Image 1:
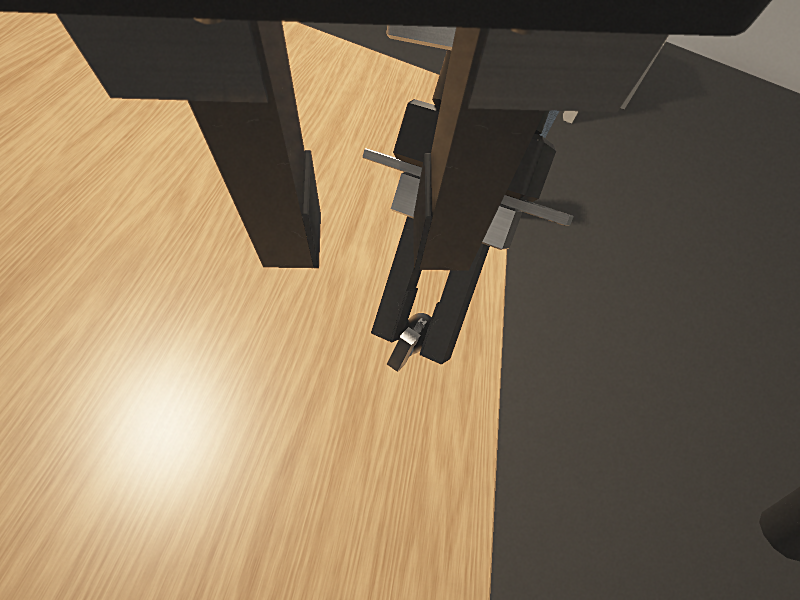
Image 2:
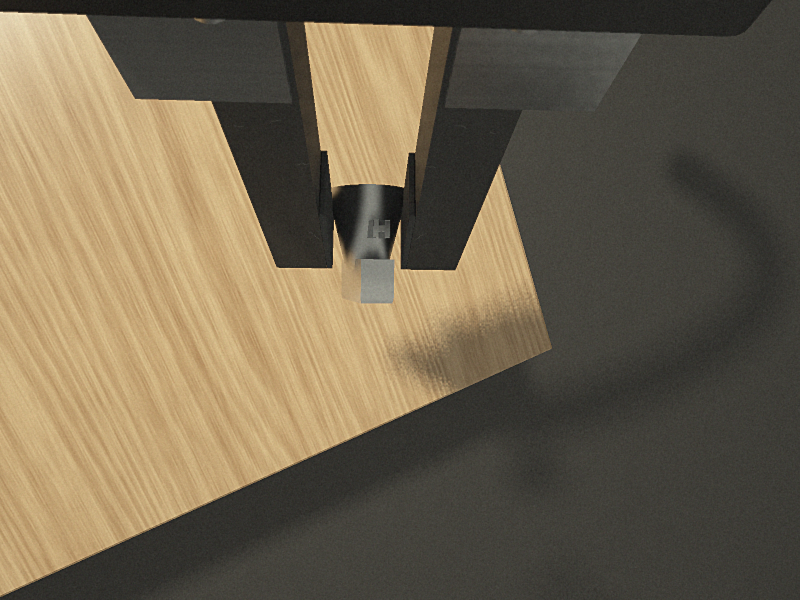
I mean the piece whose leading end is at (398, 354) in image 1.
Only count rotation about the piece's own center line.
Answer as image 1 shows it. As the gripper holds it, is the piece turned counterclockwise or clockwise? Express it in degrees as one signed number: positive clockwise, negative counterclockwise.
13.4

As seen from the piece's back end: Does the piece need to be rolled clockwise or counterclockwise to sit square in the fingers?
Clockwise

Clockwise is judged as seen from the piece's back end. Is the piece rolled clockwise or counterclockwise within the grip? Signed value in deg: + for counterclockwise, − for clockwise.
13.4
